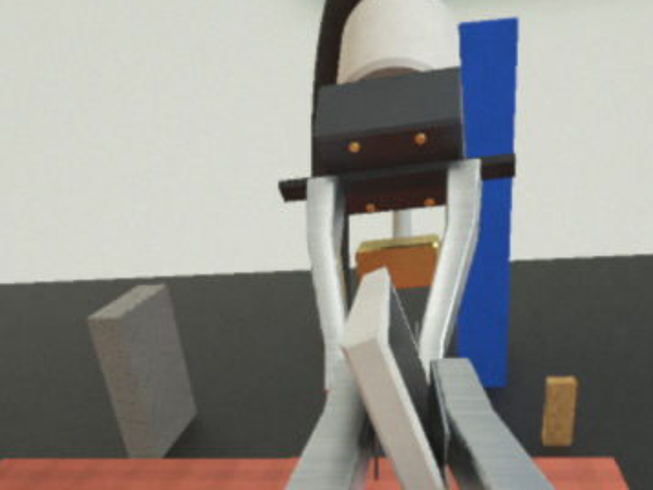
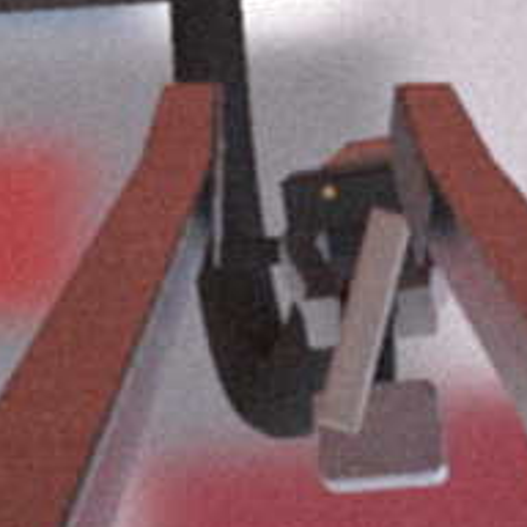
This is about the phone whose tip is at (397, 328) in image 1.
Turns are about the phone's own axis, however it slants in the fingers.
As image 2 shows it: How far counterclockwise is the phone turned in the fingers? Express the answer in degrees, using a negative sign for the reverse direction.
-22.2

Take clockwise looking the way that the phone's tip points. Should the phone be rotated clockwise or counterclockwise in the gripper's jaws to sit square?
clockwise

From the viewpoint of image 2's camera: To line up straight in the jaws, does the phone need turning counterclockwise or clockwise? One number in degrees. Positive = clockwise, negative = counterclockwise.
-22.2

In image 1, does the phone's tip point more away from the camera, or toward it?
away
